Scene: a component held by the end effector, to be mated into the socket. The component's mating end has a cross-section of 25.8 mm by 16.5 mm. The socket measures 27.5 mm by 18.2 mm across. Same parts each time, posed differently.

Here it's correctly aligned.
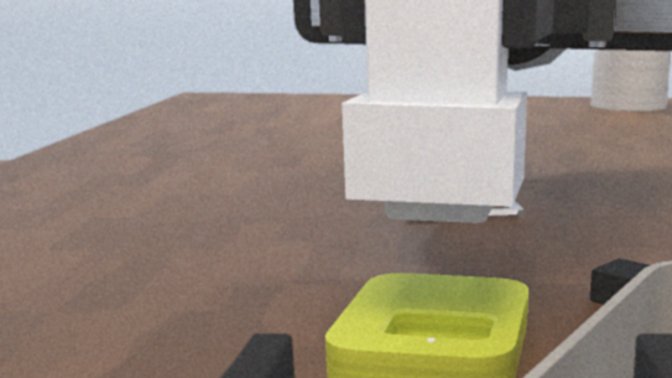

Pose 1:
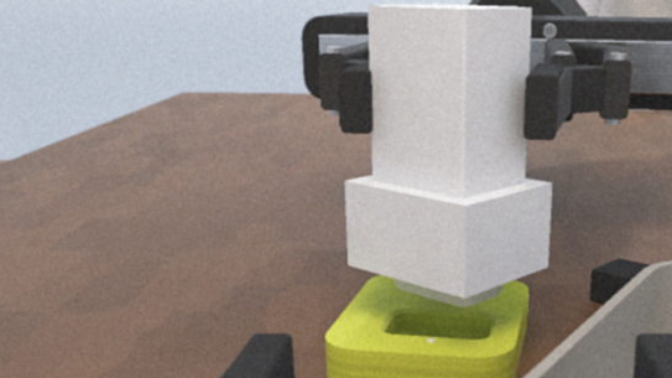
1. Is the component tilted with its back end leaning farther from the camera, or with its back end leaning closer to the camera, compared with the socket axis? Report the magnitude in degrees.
0°

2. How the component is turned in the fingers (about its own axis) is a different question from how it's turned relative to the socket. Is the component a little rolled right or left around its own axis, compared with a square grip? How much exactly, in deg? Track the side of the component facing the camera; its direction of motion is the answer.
32° left

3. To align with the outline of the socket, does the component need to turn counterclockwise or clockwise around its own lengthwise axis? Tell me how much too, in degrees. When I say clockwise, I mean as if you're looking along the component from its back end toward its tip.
32° counterclockwise
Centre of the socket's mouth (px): (439, 323)

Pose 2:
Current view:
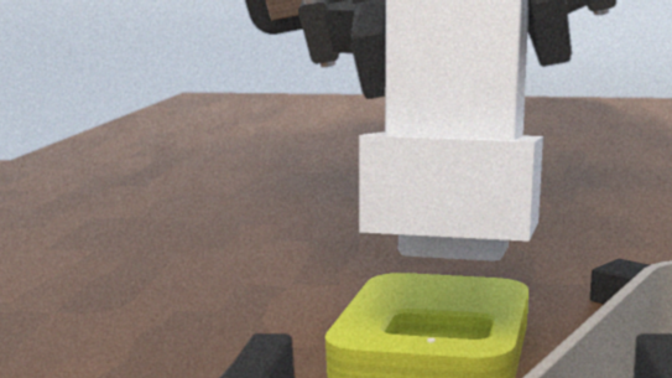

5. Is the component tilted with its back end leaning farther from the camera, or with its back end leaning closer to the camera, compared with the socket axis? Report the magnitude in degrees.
7° farther

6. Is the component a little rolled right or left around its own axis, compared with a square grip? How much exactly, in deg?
7° left

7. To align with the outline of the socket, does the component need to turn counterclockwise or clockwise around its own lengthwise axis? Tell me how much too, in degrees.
0°
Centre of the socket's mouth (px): (439, 323)

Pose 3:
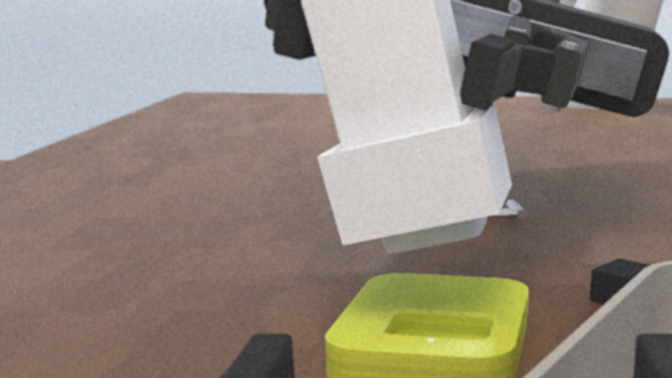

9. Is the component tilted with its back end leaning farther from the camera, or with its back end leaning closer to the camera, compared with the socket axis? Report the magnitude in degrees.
2° farther

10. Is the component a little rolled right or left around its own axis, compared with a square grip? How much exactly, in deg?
0°

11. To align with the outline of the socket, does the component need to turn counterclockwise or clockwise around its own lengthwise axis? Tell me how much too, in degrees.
0°
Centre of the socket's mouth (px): (439, 323)

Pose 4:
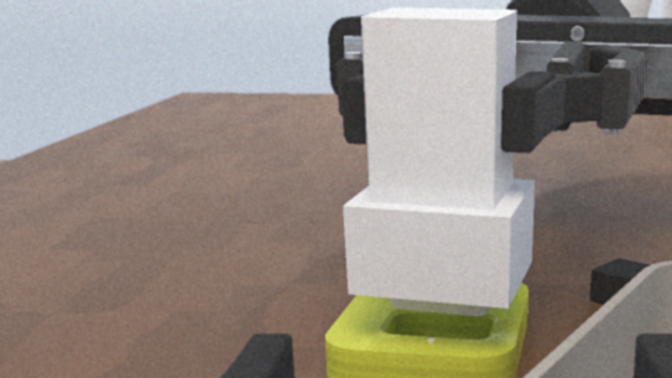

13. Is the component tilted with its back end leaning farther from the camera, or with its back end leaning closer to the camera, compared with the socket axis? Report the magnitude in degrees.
3° closer

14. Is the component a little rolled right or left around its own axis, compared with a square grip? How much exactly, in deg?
0°

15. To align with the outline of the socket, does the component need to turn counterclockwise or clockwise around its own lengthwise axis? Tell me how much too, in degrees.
5° counterclockwise
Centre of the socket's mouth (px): (439, 323)

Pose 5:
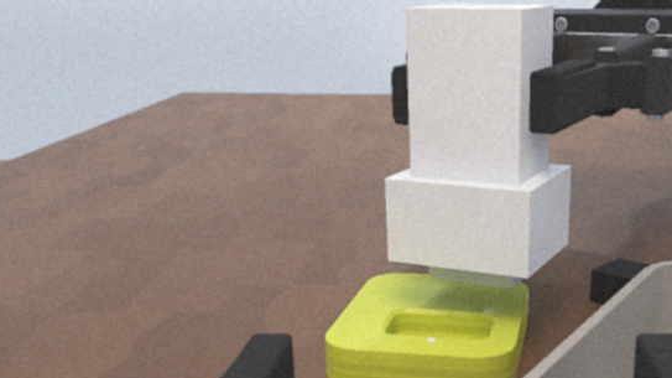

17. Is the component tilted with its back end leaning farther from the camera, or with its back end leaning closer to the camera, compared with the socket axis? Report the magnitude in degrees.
1° closer

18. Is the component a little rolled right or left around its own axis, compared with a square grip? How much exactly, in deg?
0°

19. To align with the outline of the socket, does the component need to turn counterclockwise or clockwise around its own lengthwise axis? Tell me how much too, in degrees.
15° counterclockwise
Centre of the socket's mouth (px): (439, 323)

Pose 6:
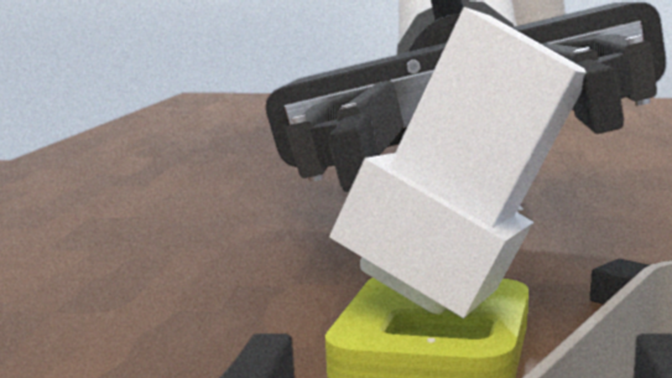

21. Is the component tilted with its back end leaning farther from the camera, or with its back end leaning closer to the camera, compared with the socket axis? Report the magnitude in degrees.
3° closer

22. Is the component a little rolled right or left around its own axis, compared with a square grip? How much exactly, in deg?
20° left

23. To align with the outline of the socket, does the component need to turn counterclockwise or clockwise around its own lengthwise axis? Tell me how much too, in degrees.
9° counterclockwise
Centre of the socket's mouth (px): (439, 323)
